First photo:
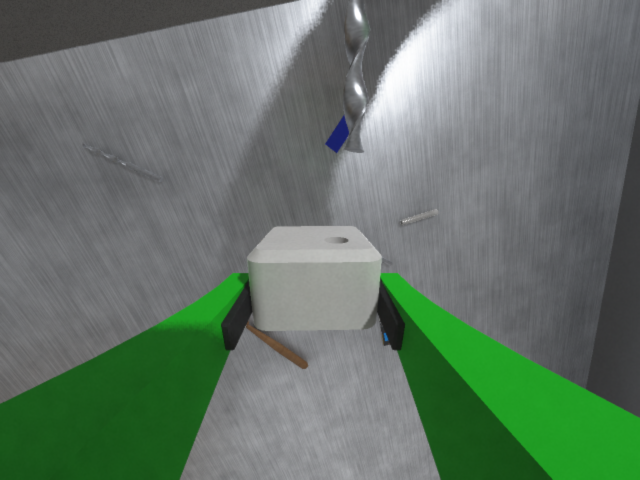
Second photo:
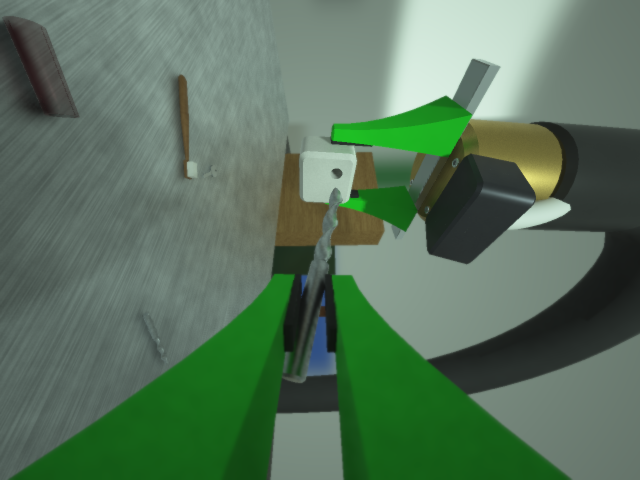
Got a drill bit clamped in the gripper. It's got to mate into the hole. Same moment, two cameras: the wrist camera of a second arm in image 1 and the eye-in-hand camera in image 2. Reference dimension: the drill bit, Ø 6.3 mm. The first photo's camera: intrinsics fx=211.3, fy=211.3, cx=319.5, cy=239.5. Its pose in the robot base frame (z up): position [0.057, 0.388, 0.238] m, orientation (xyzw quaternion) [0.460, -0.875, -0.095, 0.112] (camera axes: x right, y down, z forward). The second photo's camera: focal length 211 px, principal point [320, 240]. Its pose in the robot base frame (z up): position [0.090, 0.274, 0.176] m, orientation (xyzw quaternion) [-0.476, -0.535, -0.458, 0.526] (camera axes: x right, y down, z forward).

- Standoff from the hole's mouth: 23.5 mm
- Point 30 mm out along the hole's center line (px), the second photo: [339, 208]
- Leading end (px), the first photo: [354, 150]
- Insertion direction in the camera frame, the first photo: [0.00, 0.96, 0.27]
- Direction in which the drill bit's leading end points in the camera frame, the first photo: [-0.01, 1.00, 0.08]
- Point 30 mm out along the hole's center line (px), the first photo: [338, 120]
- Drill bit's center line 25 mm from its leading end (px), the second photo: [328, 229]

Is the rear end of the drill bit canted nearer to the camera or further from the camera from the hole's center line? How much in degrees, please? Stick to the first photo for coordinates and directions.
11° further

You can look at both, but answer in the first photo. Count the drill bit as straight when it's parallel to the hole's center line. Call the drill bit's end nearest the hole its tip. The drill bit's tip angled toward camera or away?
toward
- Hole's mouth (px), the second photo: [336, 173]
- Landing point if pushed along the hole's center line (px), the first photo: [350, 239]
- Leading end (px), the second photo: [337, 193]
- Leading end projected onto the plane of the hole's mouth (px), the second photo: [335, 166]
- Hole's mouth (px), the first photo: [336, 240]
